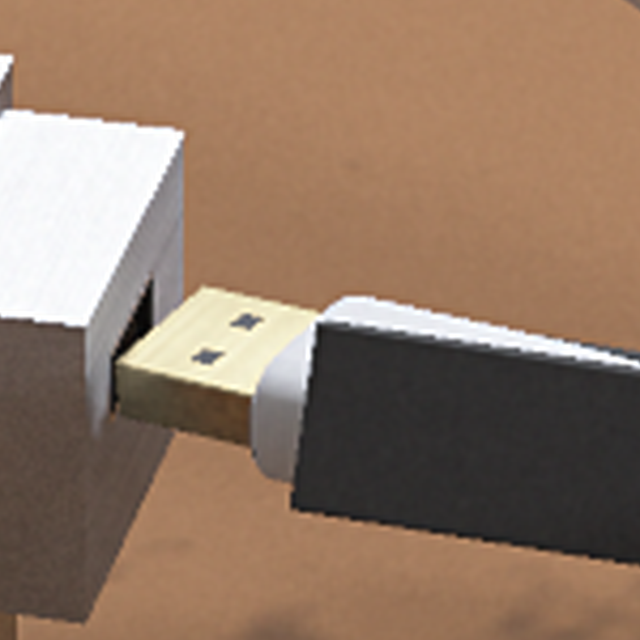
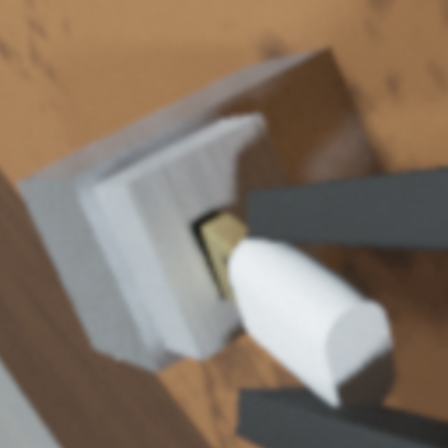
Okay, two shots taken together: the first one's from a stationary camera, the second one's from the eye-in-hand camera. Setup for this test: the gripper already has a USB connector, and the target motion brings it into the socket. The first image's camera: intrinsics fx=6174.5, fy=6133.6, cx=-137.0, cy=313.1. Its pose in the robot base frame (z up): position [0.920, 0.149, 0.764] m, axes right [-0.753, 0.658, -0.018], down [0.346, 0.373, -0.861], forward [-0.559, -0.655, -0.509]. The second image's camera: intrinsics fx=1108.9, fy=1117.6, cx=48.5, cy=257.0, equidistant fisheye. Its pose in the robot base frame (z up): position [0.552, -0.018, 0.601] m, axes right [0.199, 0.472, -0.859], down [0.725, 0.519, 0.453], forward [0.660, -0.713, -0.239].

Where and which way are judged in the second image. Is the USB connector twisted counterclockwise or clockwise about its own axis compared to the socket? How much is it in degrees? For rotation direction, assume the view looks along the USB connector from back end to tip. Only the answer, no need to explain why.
1° counterclockwise

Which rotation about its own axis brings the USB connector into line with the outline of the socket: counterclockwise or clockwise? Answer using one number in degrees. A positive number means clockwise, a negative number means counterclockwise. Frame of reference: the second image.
1

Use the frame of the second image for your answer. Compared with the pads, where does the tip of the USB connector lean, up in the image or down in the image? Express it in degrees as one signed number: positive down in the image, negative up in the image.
-19

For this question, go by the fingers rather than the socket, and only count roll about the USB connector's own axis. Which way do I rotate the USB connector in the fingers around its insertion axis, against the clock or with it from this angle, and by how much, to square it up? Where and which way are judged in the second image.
With the clock, 31°

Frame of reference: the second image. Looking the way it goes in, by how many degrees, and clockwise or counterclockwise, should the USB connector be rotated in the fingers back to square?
It should be rotated 31° clockwise back to square.

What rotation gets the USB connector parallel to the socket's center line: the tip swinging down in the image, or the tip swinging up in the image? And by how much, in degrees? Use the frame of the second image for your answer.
18° down

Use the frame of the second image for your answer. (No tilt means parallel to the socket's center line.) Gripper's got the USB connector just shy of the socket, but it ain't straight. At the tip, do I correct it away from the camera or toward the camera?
Away
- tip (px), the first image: (160, 350)
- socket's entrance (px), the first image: (130, 346)
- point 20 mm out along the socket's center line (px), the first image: (410, 383)
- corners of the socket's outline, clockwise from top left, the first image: (152, 274), (151, 332), (109, 419), (109, 360)
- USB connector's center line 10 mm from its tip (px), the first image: (282, 379)
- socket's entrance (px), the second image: (218, 254)
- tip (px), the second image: (225, 253)
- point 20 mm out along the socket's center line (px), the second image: (284, 260)
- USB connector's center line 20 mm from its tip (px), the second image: (295, 308)
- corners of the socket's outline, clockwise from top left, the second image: (188, 223), (215, 208), (248, 284), (221, 299)
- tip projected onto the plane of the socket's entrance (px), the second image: (219, 253)
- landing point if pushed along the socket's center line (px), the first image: (131, 346)

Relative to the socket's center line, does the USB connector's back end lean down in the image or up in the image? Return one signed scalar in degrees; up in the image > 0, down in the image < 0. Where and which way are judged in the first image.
-5

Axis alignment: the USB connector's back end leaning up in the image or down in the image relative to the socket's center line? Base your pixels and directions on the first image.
down
